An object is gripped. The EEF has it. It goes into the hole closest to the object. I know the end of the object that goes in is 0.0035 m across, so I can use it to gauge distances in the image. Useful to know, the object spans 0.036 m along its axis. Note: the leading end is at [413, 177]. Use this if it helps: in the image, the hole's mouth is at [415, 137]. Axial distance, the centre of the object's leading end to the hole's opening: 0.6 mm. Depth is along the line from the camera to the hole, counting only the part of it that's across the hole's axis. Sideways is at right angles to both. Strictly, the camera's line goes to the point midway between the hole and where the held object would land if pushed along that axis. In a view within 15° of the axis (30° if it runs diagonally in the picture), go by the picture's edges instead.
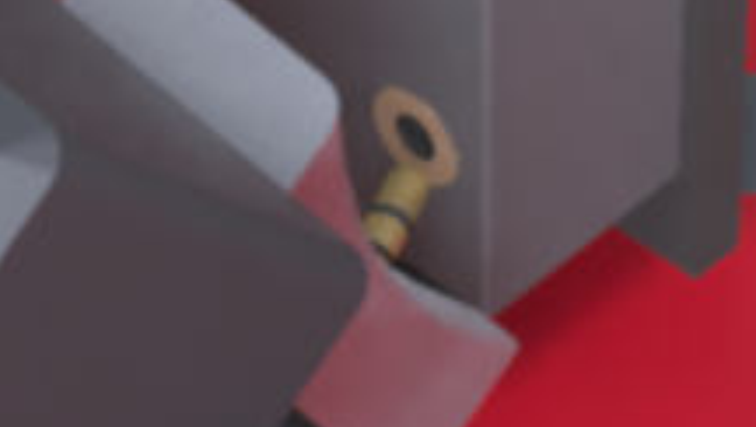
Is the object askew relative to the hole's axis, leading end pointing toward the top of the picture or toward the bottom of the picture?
up

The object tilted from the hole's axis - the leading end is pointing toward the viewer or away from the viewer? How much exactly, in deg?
6° away

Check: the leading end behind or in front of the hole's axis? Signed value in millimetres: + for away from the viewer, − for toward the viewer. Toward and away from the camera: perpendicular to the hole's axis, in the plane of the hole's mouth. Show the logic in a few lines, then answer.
Leading end at [413, 177], hole at [415, 137]
Gap along the axis ≈ 0.6 mm
Pushed straight in, it lands at [419, 173]
Its miss has a component of 19.1 px away from the viewer
Scale that way ≈ 6.72 px/mm
Offset = 19.1 / 6.72 = 2.8 mm
Answer: +2.8
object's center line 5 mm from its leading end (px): [387, 226]
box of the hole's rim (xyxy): [395, 113, 435, 161]
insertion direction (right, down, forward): [0.68, -0.51, 0.53]
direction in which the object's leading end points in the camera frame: [0.38, -0.72, 0.58]
